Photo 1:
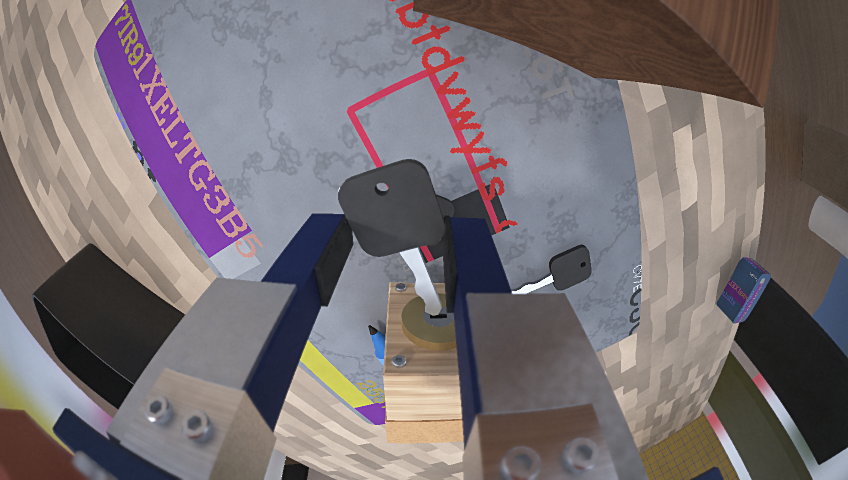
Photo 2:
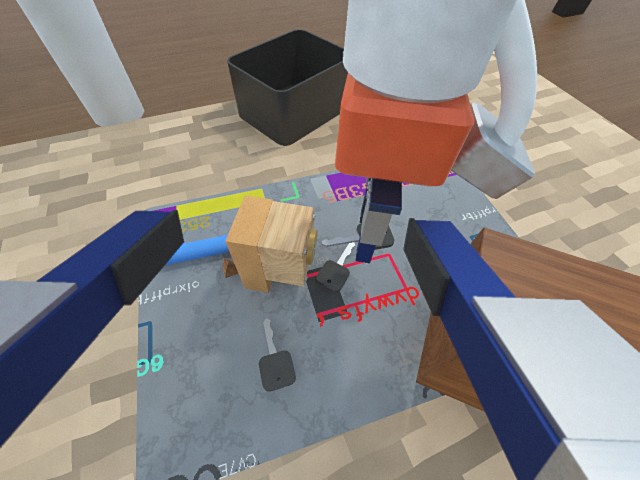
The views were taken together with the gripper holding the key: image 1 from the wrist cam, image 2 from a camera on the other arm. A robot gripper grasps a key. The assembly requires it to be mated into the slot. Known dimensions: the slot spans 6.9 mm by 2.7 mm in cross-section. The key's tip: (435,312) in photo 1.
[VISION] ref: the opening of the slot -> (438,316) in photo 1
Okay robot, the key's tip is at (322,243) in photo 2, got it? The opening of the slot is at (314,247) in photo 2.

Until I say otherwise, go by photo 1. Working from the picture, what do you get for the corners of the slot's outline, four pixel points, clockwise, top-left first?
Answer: (429,313), (446,313), (447,318), (430,318)

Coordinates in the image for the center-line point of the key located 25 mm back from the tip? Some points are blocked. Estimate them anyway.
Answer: (413,262)

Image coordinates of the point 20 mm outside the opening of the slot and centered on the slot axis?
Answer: (442,275)

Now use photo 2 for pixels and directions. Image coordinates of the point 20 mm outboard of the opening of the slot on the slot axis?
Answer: (338,251)

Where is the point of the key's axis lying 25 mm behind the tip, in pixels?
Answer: (351,238)

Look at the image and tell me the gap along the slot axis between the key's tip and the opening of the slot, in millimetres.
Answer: 6 mm

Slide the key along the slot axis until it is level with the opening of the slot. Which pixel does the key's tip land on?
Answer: (314,242)

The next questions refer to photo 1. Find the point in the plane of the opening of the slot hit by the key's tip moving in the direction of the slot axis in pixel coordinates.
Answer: (434,324)

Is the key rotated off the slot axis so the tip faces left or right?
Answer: Right

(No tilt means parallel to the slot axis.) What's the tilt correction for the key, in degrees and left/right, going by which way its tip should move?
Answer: 20° left

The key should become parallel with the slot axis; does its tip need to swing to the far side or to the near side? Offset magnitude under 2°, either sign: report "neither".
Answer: Near side

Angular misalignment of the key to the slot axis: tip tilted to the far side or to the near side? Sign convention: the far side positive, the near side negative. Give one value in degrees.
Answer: 6

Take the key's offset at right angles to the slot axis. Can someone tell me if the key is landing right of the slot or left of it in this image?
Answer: It's landing left of it.

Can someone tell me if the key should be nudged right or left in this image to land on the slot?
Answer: It should be nudged right.

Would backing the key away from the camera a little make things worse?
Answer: No
